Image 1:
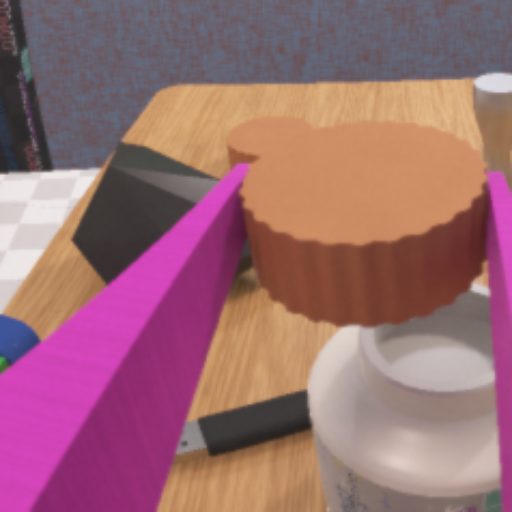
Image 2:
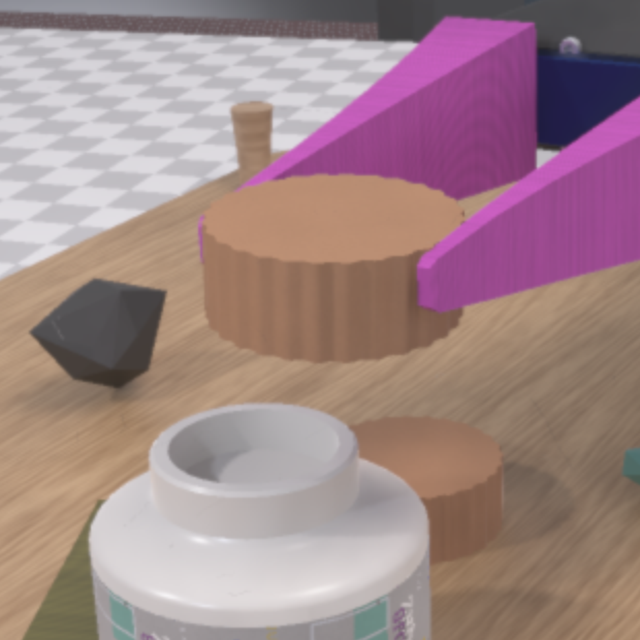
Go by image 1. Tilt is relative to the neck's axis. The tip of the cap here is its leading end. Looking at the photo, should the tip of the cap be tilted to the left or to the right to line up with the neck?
To the left.

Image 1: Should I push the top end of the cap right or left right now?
Right

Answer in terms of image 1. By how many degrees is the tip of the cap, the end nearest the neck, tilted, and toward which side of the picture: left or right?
2° to the right

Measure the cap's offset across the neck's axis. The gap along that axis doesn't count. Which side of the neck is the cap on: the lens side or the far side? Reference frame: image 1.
the lens side

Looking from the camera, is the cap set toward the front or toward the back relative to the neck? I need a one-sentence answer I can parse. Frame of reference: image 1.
It is set toward the front.

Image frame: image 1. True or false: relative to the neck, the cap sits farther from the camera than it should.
False

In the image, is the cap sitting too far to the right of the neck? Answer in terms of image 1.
No

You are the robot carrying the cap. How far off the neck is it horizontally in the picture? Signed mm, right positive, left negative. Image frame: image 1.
-15.2 mm

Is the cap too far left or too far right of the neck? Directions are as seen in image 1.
left
